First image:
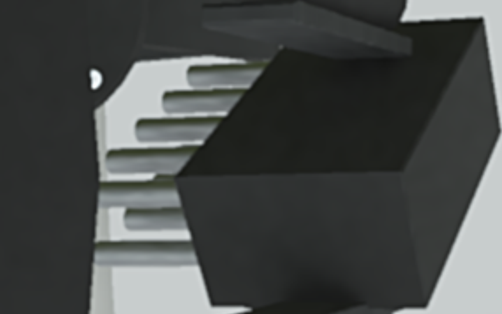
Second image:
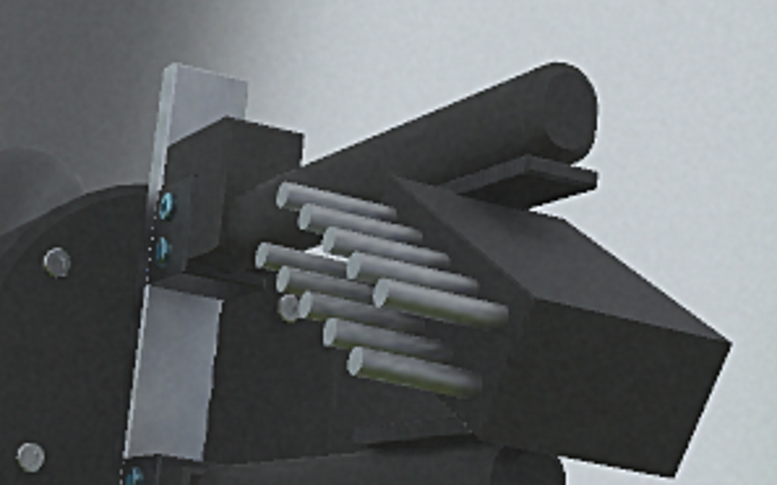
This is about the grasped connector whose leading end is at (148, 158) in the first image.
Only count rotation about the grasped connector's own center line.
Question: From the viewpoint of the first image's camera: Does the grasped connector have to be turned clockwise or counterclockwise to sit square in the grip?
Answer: Clockwise
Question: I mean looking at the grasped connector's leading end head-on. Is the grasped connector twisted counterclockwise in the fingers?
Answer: No
